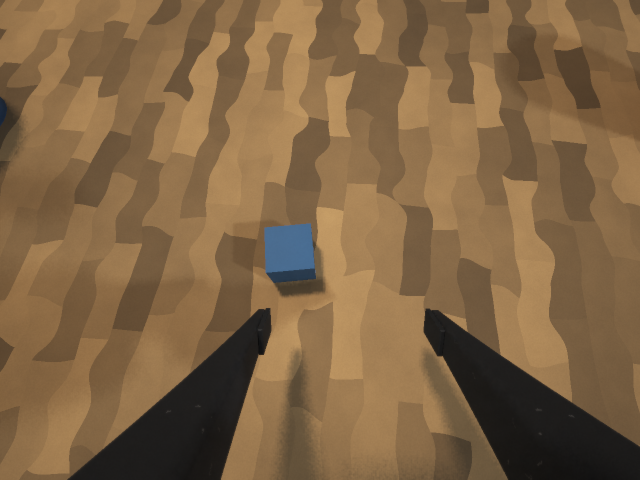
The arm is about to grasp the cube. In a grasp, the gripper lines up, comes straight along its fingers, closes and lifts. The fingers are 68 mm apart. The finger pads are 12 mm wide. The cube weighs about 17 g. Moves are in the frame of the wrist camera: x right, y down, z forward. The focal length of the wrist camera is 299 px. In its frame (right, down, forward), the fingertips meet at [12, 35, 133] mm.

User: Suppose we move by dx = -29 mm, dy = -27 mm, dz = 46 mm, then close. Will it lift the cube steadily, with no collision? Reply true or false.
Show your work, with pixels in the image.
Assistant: Open fingertips: [235, 253] and [349, 254]
Their height above the table: 12 mm
Way in: clear.
The fingers overlap it by 20 mm from their tips.
Width at the pads: 27 mm
Once gripped, the pads press on it head-on.
Weight: about 17 g
Center of mass: [291, 254]
The pads can hold that.
Answer: true

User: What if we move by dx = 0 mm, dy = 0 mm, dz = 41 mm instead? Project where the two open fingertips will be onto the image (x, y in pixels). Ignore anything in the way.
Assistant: [282, 300] and [399, 301]

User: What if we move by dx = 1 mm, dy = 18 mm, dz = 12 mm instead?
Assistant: [276, 349] and [416, 350]

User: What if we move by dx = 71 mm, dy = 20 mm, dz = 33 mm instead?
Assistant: [408, 339] and [531, 339]
